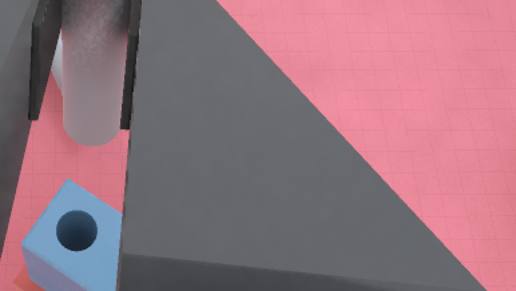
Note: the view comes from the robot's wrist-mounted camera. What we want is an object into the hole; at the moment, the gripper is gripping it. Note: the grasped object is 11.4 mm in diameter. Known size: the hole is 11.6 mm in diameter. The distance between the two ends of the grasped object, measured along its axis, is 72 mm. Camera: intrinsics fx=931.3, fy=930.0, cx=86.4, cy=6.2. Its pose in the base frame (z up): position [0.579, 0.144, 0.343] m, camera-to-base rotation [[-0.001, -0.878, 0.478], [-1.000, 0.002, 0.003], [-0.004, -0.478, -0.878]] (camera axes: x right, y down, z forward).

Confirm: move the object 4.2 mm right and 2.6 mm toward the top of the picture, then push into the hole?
Not yet. That move goes the wrong way. Swing the object's rear end 9° toward the bottom of the picture, pivoting on its tip. Shift the object 4.2 mm left and 2.6 mm toward the top of the picture. Then push it straight in.

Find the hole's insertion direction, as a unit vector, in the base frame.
[0.00, 0.00, -1.00]

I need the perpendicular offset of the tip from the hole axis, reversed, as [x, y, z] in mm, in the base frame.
[2.6, 4.2, 0.0]

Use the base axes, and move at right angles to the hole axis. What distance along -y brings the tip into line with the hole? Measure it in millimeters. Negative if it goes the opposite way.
-4.2
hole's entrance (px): (76, 230)
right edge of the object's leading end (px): (121, 120)
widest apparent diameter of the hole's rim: 42 px
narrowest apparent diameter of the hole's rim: 41 px
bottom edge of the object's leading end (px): (92, 146)
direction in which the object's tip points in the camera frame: [-0.01, 0.61, 0.80]
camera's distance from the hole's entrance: 26.6 cm
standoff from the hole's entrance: 89.2 mm
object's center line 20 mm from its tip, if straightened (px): (92, 77)
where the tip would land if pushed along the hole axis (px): (91, 239)
